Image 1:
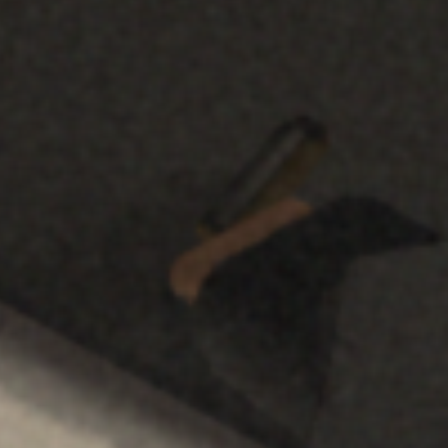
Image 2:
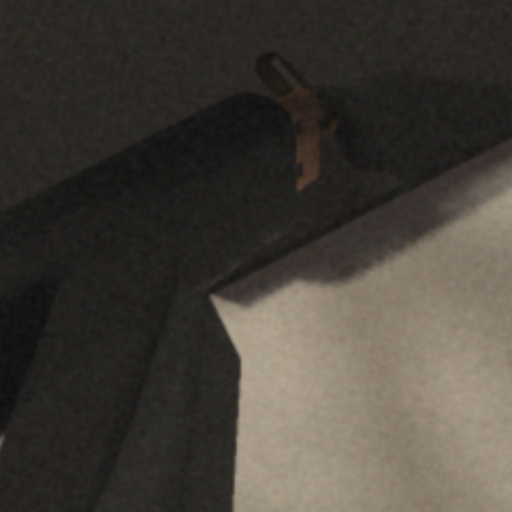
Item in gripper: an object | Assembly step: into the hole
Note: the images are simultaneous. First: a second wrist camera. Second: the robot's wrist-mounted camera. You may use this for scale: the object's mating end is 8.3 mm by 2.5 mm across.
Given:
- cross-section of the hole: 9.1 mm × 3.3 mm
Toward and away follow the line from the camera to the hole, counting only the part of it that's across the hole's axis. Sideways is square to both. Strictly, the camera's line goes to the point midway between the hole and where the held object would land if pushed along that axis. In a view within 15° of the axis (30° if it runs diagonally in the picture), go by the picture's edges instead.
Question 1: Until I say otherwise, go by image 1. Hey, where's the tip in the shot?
[238, 247]
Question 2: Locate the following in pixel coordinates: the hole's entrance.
[263, 185]
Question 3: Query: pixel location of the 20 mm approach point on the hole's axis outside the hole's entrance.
[371, 403]
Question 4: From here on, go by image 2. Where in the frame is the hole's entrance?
[295, 94]
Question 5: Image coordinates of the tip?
[306, 134]
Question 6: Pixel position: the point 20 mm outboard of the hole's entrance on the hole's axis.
[198, 244]
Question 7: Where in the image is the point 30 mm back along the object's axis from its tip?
[55, 287]
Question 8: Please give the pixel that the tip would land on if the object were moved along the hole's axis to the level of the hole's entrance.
[316, 119]
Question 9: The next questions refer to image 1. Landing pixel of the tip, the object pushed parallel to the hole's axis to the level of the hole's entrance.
[227, 224]
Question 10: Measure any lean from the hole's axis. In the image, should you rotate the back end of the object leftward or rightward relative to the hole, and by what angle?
Leftward, 15.2°
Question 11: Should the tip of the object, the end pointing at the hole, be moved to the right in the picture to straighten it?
Yes
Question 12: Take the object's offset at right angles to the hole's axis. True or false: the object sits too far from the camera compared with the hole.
True
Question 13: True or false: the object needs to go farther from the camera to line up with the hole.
False
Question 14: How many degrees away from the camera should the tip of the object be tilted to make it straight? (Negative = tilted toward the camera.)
-8.8°
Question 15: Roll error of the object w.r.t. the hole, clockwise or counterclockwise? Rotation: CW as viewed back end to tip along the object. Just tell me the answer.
clockwise
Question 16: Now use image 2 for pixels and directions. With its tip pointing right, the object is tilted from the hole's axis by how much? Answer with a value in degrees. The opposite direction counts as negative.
16.2
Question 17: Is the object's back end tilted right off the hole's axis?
no
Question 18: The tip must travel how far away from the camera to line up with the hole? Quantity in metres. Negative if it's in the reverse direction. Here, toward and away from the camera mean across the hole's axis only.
-0.0012
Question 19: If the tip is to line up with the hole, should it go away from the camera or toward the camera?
toward
